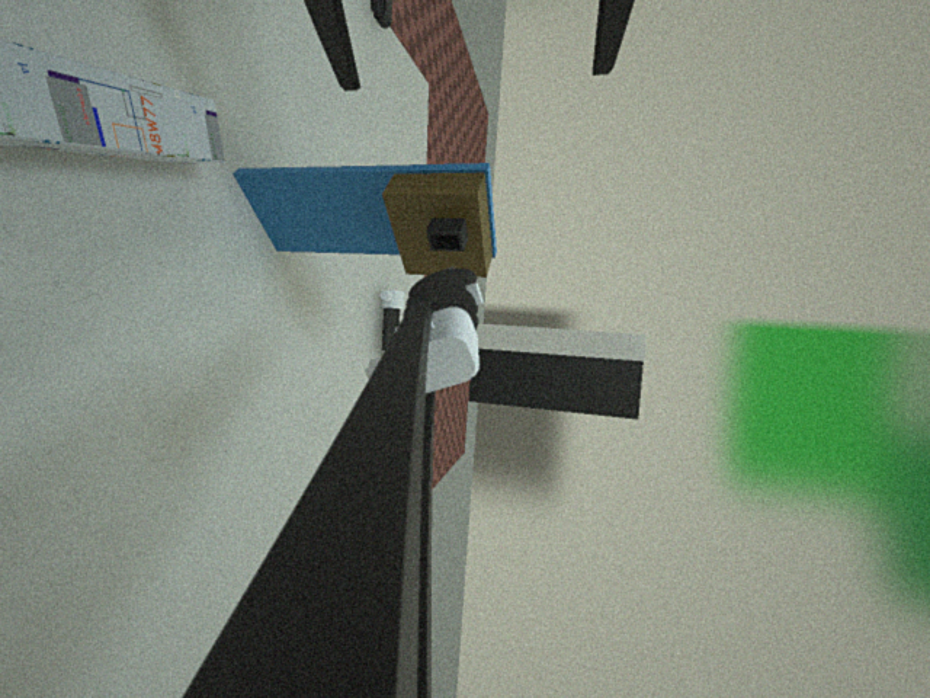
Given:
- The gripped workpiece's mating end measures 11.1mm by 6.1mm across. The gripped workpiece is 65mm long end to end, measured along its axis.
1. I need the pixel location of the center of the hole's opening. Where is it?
(445, 242)

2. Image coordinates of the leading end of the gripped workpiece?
(443, 275)

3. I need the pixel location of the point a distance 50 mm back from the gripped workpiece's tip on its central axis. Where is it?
(436, 338)

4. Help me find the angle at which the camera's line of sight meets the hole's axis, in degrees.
39.8°

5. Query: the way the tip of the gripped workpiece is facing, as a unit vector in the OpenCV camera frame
[0.00, -0.53, 0.85]

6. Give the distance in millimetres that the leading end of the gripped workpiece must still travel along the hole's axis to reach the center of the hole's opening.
18.3 mm

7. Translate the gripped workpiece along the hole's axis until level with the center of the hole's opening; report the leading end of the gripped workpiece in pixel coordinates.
(453, 247)

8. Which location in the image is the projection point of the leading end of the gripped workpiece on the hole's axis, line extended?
(434, 270)

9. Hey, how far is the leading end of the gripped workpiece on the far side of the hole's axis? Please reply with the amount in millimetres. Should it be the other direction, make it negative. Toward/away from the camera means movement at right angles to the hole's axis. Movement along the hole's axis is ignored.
1.1

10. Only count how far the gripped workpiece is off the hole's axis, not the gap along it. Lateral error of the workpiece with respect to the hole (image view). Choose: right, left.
Right

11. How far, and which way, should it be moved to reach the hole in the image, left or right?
4.0 mm left

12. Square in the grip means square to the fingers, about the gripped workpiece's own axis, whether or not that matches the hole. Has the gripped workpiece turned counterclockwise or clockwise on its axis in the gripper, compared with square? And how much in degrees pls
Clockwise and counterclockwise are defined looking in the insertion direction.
Counterclockwise, 19.4°

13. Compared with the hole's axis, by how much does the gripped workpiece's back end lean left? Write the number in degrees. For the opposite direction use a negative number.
-4.4

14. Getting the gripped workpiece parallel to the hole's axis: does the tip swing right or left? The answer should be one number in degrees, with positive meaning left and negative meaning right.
-4.4

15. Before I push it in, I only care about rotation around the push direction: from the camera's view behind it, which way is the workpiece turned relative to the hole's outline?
Counterclockwise

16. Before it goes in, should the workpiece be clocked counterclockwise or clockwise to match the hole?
clockwise

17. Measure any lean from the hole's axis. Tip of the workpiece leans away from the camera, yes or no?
Yes

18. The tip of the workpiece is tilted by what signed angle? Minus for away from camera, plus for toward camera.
-22.3°
